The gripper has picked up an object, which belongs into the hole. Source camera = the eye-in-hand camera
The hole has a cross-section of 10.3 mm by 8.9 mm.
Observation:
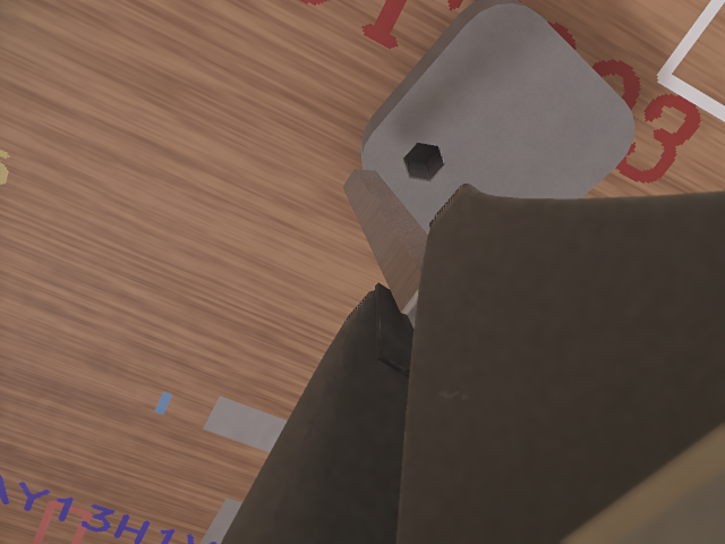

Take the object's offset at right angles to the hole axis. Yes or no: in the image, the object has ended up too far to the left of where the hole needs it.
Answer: Yes
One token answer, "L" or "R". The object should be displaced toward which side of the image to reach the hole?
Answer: R
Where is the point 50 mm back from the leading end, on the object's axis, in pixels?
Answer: [403, 252]
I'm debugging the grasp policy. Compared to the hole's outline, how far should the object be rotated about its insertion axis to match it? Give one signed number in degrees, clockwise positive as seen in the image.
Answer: 4°
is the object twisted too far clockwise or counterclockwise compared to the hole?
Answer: counterclockwise
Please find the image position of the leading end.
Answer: [363, 187]
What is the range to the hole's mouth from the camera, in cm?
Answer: 15.7 cm
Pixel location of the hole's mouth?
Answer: [423, 162]
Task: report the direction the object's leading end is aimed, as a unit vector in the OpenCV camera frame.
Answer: [-0.12, -0.33, 0.94]
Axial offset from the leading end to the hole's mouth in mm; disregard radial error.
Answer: 13 mm
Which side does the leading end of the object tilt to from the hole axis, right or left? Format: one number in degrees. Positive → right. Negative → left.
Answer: -8
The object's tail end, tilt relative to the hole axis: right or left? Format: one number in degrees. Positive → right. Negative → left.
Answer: 8
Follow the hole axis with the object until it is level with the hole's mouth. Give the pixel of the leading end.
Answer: [363, 167]
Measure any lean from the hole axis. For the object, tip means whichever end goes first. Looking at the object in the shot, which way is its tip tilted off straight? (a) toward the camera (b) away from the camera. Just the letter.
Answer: b
